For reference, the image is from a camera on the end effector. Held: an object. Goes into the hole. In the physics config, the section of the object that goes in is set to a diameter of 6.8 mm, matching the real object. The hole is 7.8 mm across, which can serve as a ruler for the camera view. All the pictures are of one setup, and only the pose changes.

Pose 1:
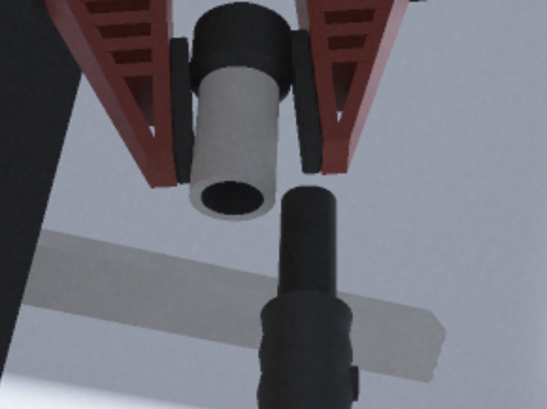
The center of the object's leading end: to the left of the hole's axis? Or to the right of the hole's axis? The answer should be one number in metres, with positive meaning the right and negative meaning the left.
0.0094
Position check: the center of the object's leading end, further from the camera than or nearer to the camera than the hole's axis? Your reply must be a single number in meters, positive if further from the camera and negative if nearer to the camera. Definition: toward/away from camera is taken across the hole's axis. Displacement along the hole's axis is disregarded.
-0.0009
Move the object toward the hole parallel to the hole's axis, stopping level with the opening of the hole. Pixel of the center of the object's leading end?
(309, 197)
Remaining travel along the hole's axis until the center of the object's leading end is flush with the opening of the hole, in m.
0.0003 m

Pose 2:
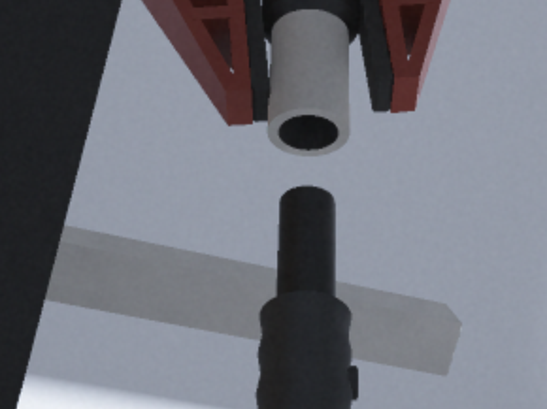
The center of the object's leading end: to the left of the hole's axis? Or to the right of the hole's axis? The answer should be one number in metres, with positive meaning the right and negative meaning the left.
0.0000
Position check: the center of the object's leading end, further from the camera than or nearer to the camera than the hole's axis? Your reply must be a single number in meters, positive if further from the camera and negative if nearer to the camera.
0.0000
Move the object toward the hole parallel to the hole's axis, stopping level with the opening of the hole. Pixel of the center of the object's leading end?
(308, 133)
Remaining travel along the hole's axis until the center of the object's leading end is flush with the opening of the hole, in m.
0.0101 m

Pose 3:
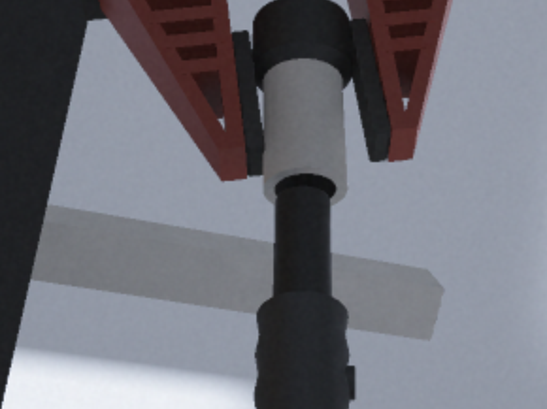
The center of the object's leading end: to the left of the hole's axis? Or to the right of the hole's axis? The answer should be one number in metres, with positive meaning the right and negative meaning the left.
-0.0003
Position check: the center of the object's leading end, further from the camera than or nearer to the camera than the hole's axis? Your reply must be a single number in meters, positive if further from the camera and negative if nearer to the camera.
-0.0014
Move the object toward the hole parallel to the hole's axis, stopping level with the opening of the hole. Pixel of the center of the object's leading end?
(302, 184)
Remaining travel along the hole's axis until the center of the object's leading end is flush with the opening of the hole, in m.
0.0023 m

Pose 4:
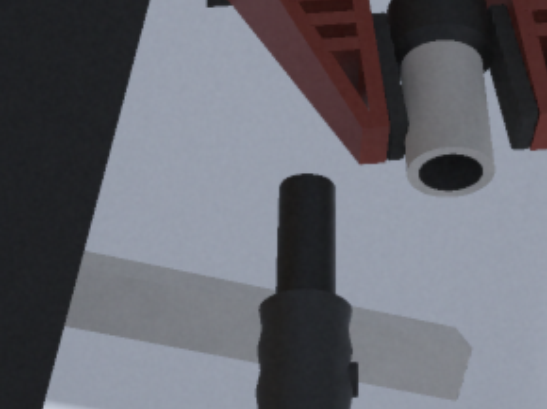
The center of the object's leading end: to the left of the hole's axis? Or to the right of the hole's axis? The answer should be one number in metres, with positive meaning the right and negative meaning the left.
-0.0172
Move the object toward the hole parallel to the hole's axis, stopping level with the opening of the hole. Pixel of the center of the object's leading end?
(307, 177)
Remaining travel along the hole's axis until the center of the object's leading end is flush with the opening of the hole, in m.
0.0013 m

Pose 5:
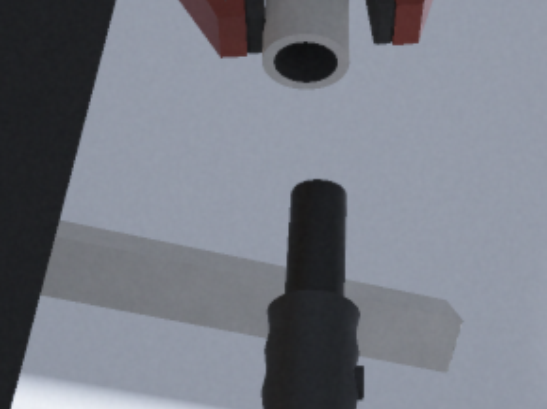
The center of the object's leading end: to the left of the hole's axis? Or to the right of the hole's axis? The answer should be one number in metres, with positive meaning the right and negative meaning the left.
0.0018
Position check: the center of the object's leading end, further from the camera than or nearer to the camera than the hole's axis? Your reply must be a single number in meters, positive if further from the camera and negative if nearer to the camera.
0.0101
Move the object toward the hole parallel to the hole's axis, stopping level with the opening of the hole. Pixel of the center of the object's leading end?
(319, 112)
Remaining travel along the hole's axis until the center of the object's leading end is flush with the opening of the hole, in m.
0.0121 m

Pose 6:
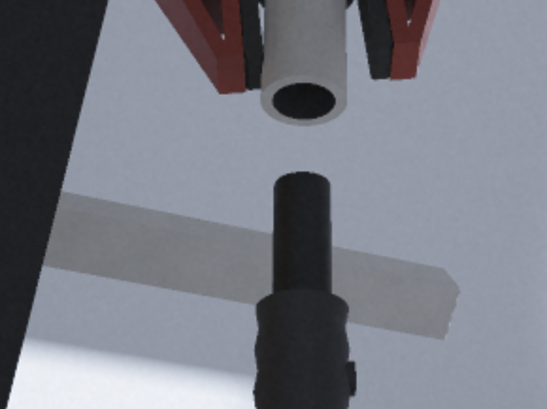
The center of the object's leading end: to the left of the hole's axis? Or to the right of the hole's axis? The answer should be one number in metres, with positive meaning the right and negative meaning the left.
0.0000
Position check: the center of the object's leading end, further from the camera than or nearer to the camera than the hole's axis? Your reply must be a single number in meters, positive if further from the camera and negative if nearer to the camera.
0.0036
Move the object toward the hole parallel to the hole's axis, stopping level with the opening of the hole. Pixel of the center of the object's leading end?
(303, 118)
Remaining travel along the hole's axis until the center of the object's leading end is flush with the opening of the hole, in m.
0.0095 m
